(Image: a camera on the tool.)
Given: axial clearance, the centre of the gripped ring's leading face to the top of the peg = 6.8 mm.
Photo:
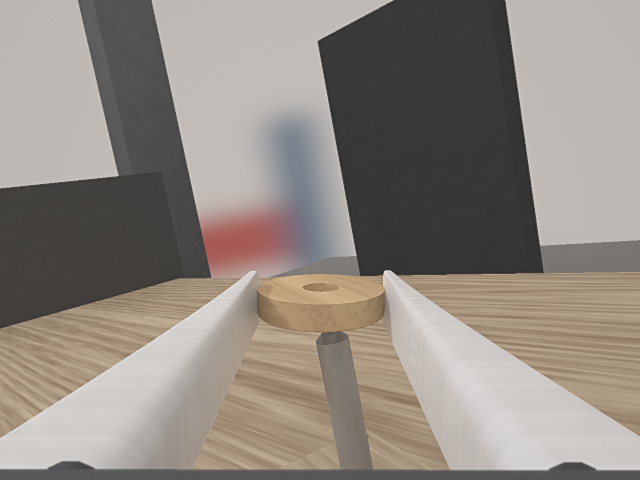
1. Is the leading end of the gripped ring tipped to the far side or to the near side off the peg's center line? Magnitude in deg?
Far side, 3 degrees

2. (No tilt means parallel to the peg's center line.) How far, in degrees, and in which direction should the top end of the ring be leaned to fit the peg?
11° to the left

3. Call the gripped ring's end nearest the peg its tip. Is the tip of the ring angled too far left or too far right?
Too far left

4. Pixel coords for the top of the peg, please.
(330, 332)

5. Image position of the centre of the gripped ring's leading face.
(320, 312)

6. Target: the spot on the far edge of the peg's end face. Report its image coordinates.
(330, 329)

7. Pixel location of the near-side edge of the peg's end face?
(331, 335)

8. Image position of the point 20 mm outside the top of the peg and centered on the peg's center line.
(318, 268)

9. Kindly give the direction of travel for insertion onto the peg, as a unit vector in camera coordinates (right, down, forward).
[0.19, 0.98, 0.10]

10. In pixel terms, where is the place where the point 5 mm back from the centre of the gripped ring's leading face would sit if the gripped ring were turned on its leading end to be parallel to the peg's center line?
(317, 295)

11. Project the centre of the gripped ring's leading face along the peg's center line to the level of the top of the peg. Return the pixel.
(325, 333)
